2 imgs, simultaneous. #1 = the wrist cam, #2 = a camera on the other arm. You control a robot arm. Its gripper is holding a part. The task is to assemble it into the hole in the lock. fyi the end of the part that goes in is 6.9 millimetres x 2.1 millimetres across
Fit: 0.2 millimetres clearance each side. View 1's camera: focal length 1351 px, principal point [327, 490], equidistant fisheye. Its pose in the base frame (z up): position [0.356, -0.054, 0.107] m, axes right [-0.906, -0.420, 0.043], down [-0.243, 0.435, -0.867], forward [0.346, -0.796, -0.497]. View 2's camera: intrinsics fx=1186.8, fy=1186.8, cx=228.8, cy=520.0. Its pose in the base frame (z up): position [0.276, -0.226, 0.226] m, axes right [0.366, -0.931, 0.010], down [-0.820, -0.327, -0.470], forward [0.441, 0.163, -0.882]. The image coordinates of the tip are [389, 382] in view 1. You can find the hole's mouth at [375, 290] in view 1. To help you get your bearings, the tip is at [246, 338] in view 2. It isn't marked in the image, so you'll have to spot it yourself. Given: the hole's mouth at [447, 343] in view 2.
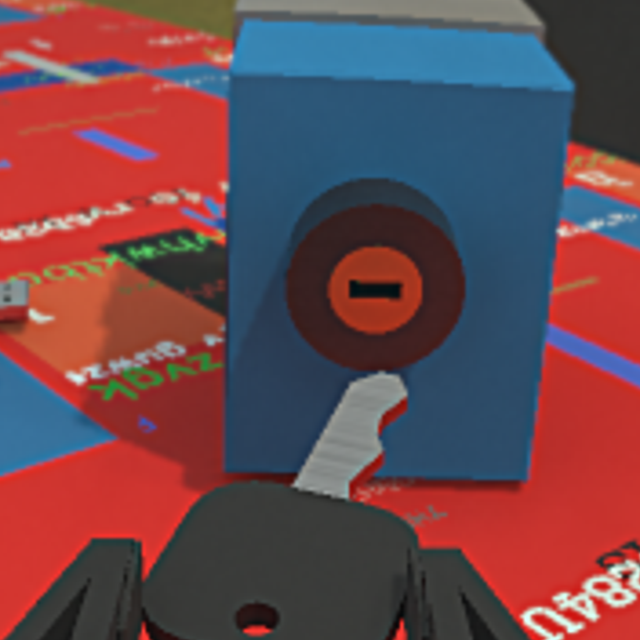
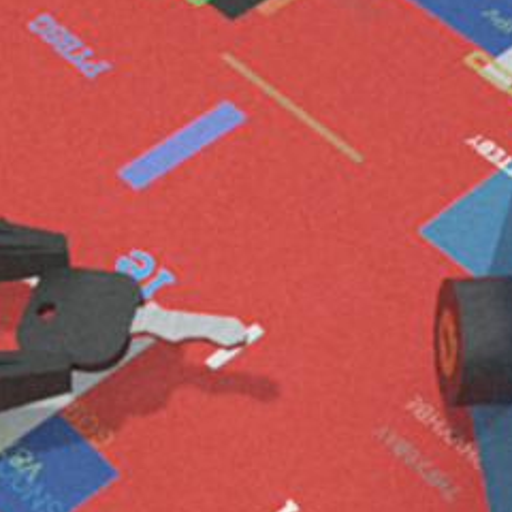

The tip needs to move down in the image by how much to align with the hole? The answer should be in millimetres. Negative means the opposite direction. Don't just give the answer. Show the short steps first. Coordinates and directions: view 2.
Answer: Tip at [246, 338], hole at [447, 343]
Gap along the axis ≈ 39.2 mm
Pushed straight in, it lands at [451, 329]
Its miss has a component of 13.8 px up in the image
Scale that way ≈ 5.24 px/mm
Offset = 13.8 / 5.24 = 2.6 mm
=> +2.6
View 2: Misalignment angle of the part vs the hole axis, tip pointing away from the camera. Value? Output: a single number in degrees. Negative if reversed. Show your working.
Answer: If it were straight, the part would be seen about 87° from end-on
It's seen about 105° from end-on
Its tail end leans 105 - 87 = 18° away from the camera, so its tip points toward the camera
=> -18
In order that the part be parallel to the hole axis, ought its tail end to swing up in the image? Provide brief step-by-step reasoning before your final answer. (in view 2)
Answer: Tip at [246, 338]
30 mm back along its center line: [100, 320]
If it were straight, that would be at [88, 345]
The difference has a component of 24.7 px up in the image
At about 5.26 px/mm, that's 24.7 / 5.26 = 4.7 mm
Its tail end leans asin(4.7 / 30) = 9° that way, so its tip points down in the image
=> No
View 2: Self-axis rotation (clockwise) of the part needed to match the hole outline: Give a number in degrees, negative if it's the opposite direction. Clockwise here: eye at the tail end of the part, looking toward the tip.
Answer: 0
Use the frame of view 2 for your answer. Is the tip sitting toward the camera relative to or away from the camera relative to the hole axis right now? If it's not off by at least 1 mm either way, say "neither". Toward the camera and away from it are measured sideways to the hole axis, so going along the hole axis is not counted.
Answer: Toward
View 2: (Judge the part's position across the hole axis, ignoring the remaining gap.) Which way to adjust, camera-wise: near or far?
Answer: Far.
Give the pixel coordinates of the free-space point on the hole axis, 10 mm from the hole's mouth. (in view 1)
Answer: [378, 317]
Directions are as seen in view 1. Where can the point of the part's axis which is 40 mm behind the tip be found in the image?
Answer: [261, 621]
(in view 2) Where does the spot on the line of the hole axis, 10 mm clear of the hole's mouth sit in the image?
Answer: [396, 345]
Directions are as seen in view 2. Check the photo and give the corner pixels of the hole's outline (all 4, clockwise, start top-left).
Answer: [445, 323], [451, 354], [449, 362], [443, 331]
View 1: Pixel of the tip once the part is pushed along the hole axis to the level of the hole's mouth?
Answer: [376, 261]
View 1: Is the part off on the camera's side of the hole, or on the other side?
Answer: the camera's side
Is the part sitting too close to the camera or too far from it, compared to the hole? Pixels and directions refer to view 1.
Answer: Too close
